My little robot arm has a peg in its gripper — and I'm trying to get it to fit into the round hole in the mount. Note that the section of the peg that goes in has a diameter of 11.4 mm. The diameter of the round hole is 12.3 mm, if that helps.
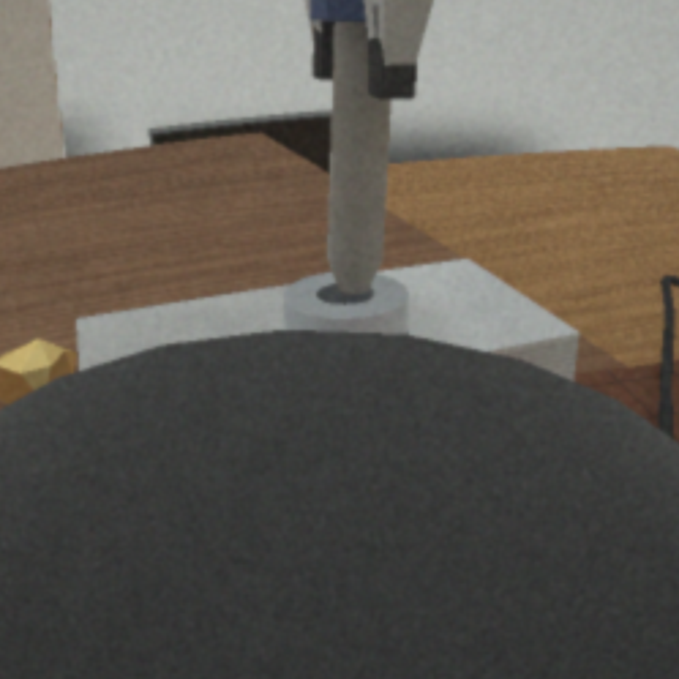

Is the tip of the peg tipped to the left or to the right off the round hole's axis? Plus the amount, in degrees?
4° left
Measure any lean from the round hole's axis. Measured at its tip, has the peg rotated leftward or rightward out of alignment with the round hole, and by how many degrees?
Leftward, 4°
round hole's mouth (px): [345, 293]
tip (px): [353, 288]
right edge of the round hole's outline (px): [375, 292]
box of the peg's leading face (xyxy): [338, 283, 369, 294]
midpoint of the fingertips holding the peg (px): [360, 87]
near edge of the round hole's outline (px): [345, 304]
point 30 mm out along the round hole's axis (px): [341, 150]
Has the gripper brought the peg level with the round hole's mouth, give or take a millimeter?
yes
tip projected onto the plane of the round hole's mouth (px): [353, 291]
